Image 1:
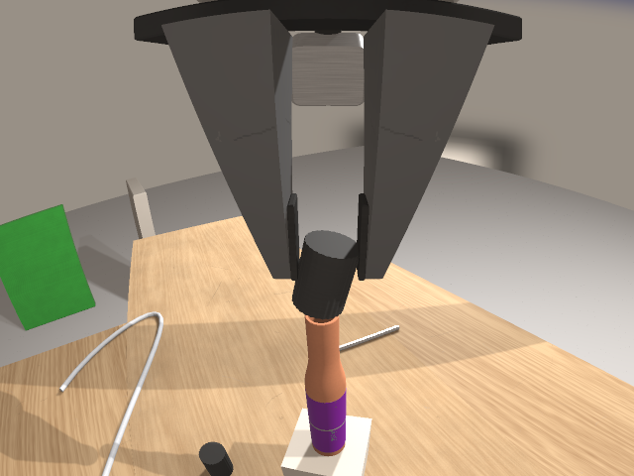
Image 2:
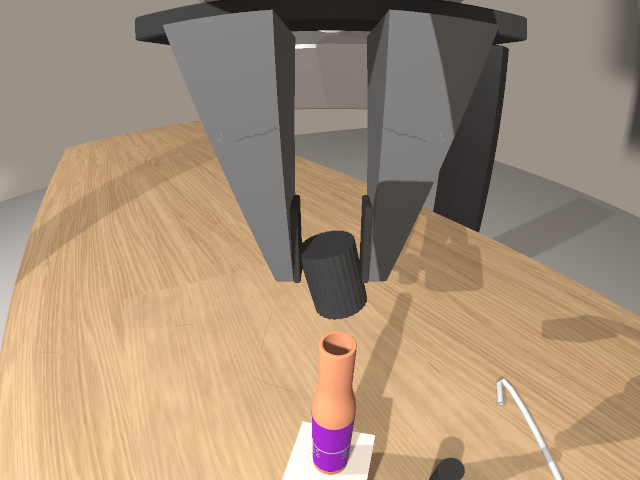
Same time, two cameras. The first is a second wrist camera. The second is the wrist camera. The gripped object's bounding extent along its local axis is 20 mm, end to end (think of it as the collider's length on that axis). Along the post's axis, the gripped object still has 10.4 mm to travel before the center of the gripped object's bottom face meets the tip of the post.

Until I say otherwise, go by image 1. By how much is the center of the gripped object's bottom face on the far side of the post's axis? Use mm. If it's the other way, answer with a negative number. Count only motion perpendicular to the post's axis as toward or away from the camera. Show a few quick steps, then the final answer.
Image 1: bottom at [317, 302], post at [321, 314]
Image 2: bottom at [341, 302], post at [337, 344]
Let g be the gap along the axis, d the offset away from image 1's camera, and s the offset to the right in image 1
s ≈ -1.0 mm
In image 1 it looks 3.8 mm out along the axis: 0.79 g + 0.61 d = 3.8
In image 2 it looks 12.7 mm out along the axis: 0.7 g - 0.71 d - 0.08 s = 12.7
Solving: g = 10.5 mm, d = -7.4 mm
Answer: -7.4

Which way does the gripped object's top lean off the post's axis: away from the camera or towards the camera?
Towards

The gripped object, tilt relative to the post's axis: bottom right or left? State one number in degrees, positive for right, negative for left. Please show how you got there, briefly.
Bottom at [317, 302]
20 mm back along its center line: [333, 244]
If it were straight, that would be at [314, 242]
The difference has a component of 18.2 px right
At about 3.67 px/mm, that's 18.2 / 3.67 = 5.0 mm
Its top leans asin(5.0 / 20) = 14° that way, so its bottom points left
Answer: -14
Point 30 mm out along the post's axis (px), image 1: [317, 232]
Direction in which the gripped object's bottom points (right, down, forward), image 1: [-0.22, 0.87, 0.44]
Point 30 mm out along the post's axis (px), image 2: [342, 259]
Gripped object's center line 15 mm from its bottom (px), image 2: [330, 260]
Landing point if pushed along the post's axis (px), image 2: [339, 327]
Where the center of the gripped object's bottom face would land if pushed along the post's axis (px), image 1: [319, 328]
